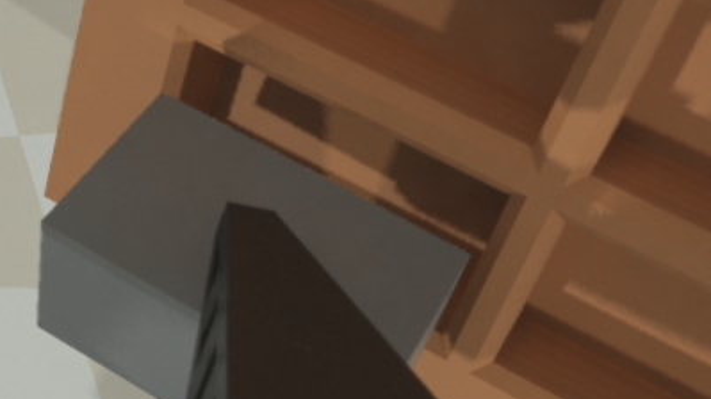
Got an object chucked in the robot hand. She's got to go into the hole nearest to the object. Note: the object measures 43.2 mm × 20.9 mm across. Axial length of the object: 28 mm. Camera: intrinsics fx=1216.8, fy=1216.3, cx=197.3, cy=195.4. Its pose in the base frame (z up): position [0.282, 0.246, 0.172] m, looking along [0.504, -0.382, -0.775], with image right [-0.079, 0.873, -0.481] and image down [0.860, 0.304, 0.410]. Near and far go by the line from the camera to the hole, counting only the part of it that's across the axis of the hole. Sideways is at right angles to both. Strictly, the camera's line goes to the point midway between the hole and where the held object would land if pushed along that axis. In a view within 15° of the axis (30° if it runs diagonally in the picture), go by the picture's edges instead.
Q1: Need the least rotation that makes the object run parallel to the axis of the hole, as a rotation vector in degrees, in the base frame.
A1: [-2, -16, 0]
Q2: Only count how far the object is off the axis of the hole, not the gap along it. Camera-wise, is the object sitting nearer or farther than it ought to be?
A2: farther
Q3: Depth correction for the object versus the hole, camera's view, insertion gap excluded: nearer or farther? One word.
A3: nearer
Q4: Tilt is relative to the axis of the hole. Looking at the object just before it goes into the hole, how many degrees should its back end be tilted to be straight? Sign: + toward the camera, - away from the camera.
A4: +15°
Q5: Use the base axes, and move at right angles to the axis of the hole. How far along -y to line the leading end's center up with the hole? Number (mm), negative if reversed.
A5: 0.4
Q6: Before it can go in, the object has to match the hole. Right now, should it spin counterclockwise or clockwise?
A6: counterclockwise
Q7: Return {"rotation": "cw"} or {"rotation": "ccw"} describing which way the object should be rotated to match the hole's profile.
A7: {"rotation": "ccw"}
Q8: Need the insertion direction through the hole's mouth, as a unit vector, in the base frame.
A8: [0.00, 0.00, -1.00]
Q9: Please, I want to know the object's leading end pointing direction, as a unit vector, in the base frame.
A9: [-0.27, 0.03, -0.96]
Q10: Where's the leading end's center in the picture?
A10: (297, 219)
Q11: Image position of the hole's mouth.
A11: (312, 193)
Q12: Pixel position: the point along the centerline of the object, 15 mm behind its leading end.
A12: (240, 296)
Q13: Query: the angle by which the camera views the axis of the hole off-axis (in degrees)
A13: 35
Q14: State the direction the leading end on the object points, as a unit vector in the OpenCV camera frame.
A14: [0.51, -0.62, 0.60]
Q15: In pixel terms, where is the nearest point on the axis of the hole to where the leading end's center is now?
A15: (295, 210)
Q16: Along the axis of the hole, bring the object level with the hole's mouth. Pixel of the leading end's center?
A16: (314, 201)
